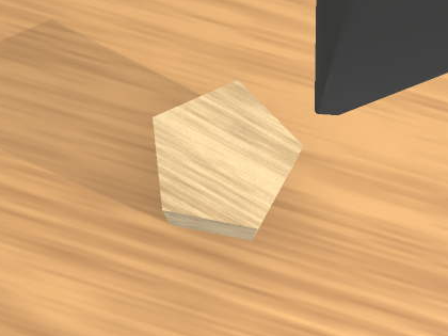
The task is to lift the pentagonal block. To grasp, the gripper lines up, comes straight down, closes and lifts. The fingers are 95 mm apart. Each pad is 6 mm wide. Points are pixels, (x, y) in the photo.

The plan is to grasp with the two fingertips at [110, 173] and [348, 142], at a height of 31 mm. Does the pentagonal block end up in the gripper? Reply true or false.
true
